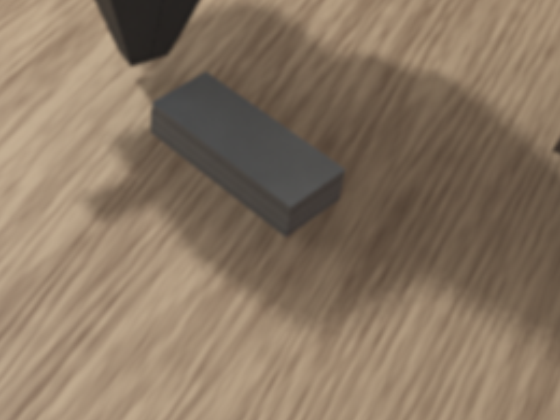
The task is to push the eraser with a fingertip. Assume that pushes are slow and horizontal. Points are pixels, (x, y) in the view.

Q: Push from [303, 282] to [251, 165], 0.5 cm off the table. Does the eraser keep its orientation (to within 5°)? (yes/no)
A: no
